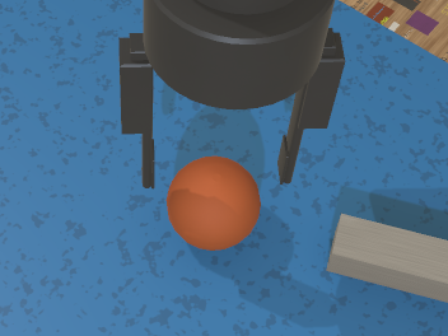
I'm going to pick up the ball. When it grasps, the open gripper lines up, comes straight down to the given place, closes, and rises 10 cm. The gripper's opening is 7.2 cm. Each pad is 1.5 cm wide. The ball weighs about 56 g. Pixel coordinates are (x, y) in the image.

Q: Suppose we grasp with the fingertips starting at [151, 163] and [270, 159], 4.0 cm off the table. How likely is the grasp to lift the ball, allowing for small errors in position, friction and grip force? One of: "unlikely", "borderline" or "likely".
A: unlikely
